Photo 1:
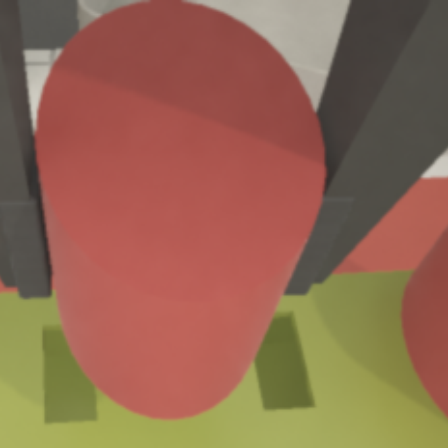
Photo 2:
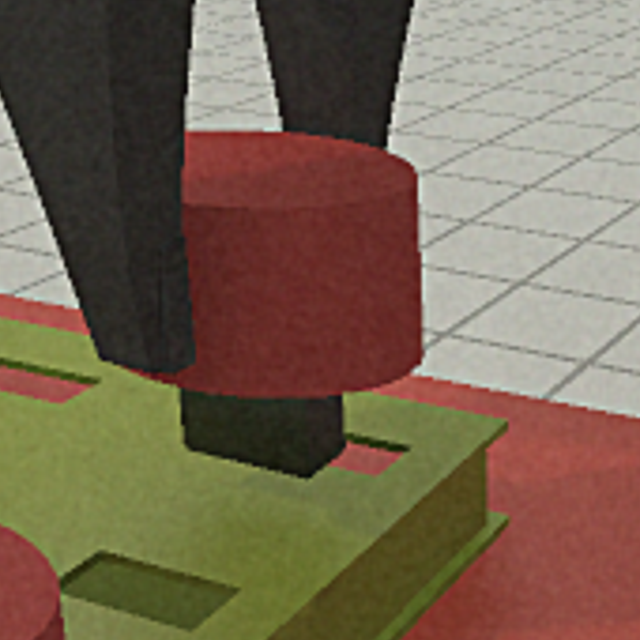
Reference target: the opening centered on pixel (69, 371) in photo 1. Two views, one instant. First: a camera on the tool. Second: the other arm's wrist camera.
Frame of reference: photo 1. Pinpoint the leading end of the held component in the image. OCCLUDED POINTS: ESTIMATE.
[150, 345]
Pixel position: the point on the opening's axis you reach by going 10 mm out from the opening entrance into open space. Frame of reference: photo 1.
[64, 340]
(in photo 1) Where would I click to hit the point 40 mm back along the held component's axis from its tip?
[176, 136]
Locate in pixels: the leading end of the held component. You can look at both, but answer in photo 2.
[264, 452]
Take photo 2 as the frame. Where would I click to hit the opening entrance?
[329, 446]
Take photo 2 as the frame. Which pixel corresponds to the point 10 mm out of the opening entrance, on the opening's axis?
[325, 385]
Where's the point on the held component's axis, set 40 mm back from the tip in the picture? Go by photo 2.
[243, 172]
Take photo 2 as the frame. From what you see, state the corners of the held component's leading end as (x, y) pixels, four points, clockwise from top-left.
[188, 450], [224, 426], [342, 453], [308, 479]
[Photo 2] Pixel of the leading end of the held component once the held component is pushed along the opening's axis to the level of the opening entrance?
[268, 494]
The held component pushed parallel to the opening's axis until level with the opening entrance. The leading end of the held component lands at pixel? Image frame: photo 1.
[148, 365]
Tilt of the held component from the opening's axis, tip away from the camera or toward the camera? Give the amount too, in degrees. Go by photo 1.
0 deg
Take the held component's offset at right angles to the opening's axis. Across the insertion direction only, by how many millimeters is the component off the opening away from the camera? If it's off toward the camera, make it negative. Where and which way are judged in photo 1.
+1 mm
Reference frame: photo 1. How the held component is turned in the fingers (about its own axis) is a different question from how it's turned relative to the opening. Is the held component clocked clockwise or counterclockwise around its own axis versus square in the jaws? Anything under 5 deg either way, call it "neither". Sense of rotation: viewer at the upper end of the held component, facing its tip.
neither
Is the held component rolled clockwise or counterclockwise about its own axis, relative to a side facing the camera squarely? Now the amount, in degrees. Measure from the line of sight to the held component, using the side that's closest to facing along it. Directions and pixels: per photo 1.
counterclockwise, 10 deg
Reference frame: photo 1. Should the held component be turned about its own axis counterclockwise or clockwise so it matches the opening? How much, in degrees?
counterclockwise, 1 deg
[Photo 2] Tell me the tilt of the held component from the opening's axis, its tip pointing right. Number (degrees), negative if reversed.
0
